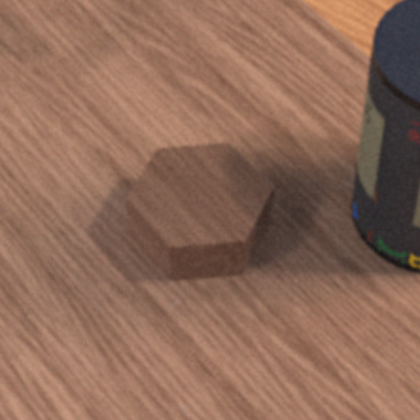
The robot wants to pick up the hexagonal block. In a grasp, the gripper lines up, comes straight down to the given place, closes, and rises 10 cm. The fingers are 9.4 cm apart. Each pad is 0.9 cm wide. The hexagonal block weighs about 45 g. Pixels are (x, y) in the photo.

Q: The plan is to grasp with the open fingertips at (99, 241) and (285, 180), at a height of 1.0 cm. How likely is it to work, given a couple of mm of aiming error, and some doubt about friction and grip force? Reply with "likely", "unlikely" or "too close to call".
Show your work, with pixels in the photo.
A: Way in: clear.
The fingers overlap it by 1.5 cm from their tips.
Width at the pads: 6.2 cm
Once gripped, the pads press on it about 15° from head-on.
Weight: about 45 g
Center of mass: (199, 210), 0.4 cm horizontally from the middle of where it's gripped
The pads can hold that.
Answer: likely
